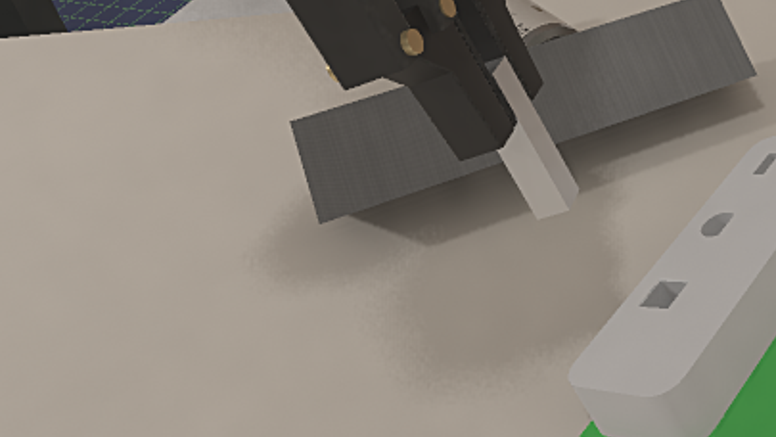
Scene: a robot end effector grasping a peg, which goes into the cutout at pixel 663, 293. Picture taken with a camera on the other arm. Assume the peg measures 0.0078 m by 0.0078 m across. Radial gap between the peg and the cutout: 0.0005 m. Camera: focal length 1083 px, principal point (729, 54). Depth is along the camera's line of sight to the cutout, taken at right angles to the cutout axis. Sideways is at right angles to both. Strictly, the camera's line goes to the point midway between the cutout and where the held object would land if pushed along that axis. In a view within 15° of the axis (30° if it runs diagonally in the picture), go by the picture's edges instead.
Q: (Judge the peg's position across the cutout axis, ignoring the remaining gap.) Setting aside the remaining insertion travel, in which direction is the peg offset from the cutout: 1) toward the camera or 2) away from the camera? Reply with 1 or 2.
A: 1

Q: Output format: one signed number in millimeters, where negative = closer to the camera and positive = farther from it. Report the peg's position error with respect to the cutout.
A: -8.3

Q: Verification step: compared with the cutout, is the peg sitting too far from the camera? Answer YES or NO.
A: NO

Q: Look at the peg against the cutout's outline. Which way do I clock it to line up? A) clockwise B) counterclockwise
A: A

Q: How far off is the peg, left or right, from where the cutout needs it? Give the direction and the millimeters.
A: 10.7 mm left

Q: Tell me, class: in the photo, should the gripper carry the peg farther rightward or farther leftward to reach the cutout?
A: It should carry it farther rightward.
